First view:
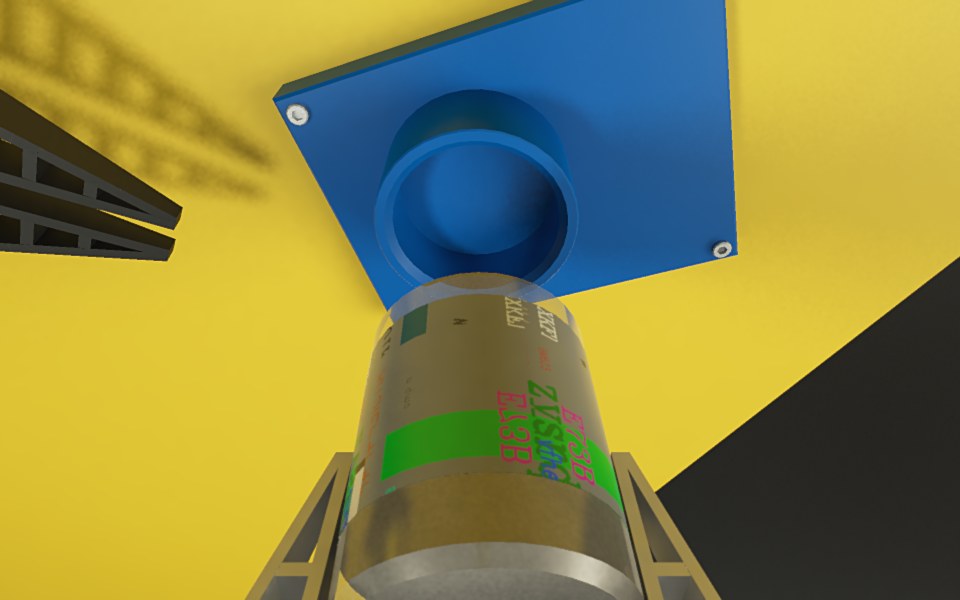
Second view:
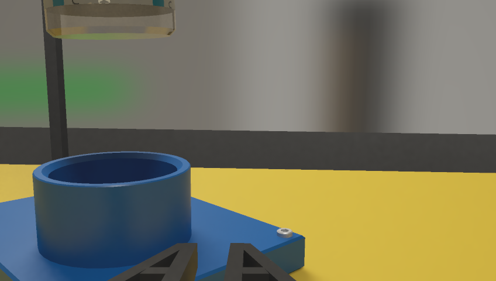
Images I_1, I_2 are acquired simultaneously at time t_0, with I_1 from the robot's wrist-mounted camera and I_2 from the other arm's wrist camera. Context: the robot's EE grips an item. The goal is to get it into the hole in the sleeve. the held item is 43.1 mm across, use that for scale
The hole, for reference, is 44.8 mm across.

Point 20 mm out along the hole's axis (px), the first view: (475, 272)
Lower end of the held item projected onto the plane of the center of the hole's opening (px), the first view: (479, 232)
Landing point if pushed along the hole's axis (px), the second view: (118, 165)
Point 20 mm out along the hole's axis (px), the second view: (112, 110)

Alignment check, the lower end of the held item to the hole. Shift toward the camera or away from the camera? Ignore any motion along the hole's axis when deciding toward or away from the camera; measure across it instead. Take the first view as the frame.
Toward

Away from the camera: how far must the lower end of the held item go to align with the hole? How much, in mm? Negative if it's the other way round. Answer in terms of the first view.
-1.6

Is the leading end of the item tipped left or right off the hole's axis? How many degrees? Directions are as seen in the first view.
2° left

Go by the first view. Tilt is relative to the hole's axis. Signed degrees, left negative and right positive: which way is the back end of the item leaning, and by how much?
+2°
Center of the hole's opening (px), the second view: (114, 166)
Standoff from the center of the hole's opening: 45.7 mm
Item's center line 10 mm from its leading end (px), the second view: (111, 7)
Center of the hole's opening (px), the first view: (476, 227)

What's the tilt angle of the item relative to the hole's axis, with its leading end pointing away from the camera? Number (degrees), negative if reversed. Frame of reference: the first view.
1

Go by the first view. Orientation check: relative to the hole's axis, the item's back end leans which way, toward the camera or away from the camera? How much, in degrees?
1° toward
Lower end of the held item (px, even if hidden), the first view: (478, 351)
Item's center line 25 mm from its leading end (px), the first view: (480, 448)
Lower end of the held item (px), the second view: (113, 36)

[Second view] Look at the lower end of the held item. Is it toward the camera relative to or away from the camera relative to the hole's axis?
Away

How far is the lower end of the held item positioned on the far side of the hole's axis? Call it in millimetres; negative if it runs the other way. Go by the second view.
1.2
